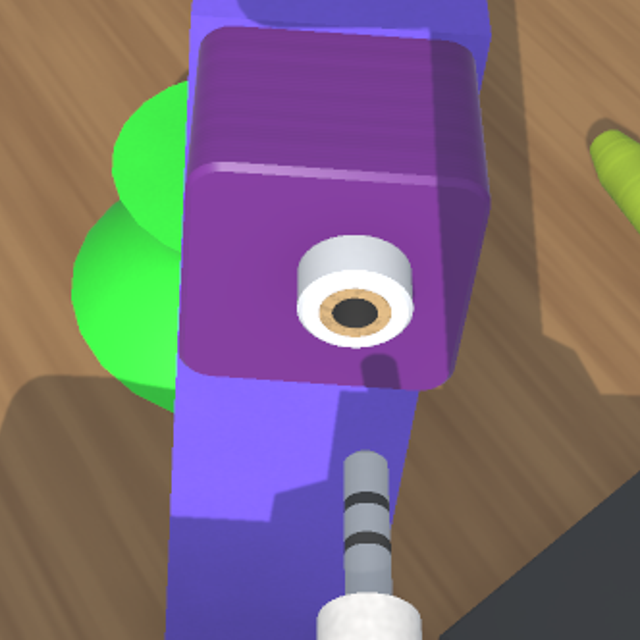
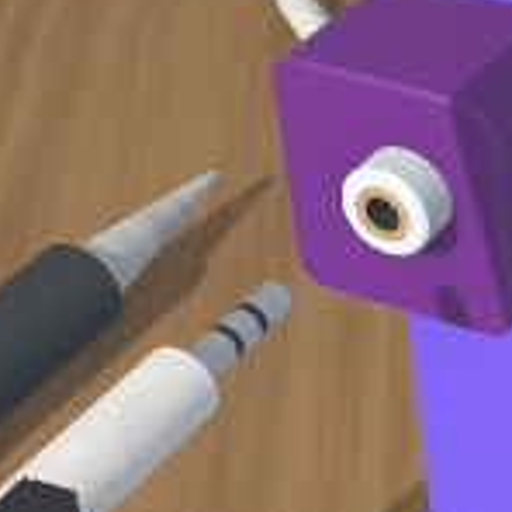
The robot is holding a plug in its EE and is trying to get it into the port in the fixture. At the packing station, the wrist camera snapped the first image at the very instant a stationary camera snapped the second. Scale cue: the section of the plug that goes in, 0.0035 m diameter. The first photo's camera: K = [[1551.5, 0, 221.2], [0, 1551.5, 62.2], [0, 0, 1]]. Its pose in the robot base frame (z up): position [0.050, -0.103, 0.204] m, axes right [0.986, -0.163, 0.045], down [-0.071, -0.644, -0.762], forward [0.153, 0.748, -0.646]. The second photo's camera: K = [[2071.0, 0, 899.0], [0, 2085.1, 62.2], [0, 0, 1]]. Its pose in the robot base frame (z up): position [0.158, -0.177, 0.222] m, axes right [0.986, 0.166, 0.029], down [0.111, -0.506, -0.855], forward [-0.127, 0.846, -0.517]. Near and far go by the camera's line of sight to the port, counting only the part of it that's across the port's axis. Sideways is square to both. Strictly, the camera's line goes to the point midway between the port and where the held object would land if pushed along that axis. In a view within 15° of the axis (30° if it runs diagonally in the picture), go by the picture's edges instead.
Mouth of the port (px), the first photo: [355, 313]
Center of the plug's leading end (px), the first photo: [365, 459]
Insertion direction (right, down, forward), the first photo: [0.05, -0.64, 0.76]
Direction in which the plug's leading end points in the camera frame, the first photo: [0.05, -0.64, 0.76]
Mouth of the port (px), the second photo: [382, 214]
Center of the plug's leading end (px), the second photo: [280, 293]
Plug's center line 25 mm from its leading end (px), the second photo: [98, 460]
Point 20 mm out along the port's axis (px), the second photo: [259, 328]
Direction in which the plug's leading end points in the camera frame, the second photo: [0.37, -0.47, 0.80]
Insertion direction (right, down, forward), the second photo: [0.37, -0.47, 0.80]
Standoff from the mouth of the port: 17.0 mm
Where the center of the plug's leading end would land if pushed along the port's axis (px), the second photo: [383, 197]
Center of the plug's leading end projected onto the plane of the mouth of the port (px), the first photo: [362, 297]
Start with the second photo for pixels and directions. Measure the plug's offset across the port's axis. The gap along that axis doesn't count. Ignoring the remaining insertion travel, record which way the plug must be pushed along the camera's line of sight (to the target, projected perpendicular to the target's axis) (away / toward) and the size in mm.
Away, 1.9 mm
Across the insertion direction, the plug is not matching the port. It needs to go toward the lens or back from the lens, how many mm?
Back from the lens, 1.9 mm.
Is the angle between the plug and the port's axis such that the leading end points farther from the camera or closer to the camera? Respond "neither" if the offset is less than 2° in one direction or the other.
neither
